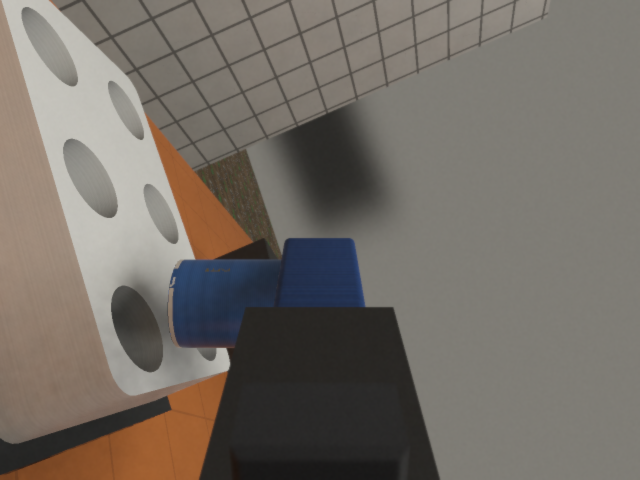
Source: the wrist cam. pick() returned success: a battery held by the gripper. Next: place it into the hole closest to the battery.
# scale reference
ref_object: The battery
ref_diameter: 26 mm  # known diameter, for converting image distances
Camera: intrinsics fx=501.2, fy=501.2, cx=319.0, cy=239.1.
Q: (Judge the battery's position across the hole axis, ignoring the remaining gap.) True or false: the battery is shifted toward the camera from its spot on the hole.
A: False

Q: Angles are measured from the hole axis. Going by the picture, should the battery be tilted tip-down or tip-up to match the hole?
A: tip-down

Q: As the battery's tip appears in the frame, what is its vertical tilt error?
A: Tip tilted up

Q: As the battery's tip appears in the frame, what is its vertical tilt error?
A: Tip tilted up

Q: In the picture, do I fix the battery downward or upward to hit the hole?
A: Fix it downward in the picture.

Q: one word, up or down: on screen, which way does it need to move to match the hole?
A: down

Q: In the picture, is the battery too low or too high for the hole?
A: It's too high in the picture.

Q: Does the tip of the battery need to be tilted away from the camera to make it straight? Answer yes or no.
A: yes
